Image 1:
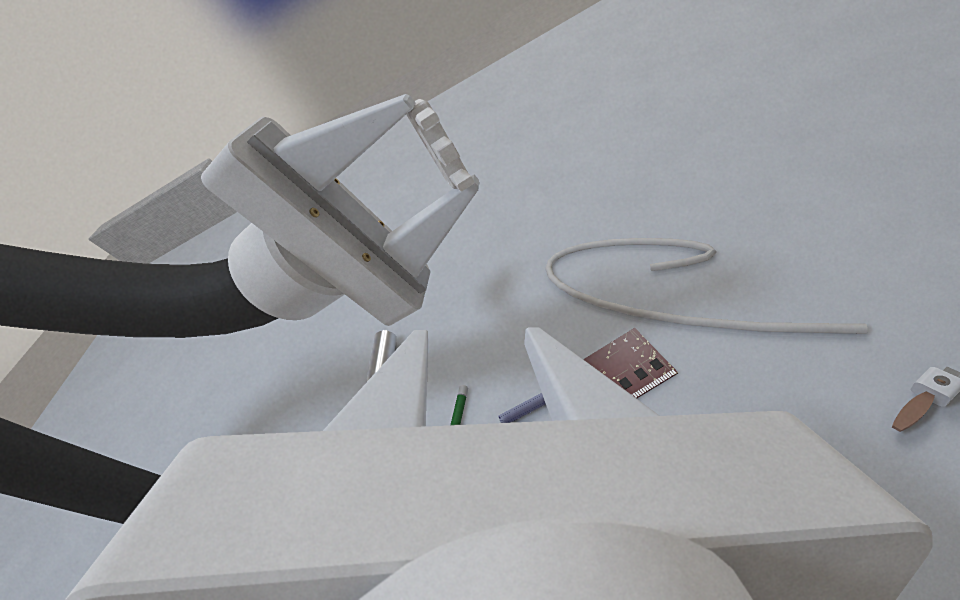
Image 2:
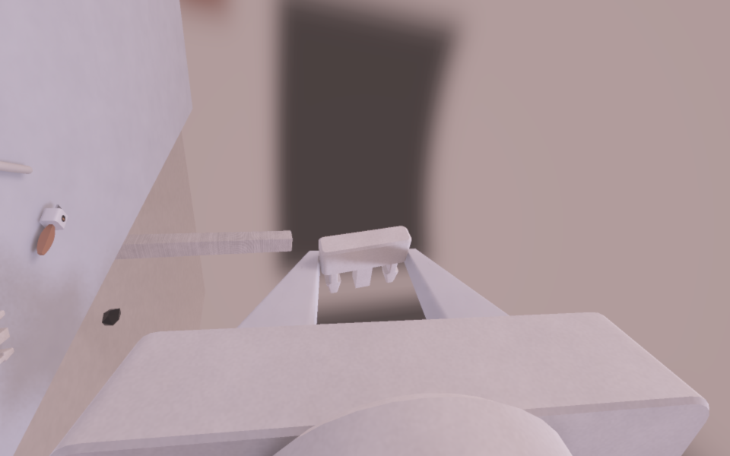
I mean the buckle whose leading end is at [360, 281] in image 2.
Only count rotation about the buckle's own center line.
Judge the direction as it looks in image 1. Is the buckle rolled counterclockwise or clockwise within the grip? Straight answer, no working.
clockwise
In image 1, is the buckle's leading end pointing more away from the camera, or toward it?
toward
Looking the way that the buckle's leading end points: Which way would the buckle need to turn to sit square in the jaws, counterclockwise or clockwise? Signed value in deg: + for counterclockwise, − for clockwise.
-10
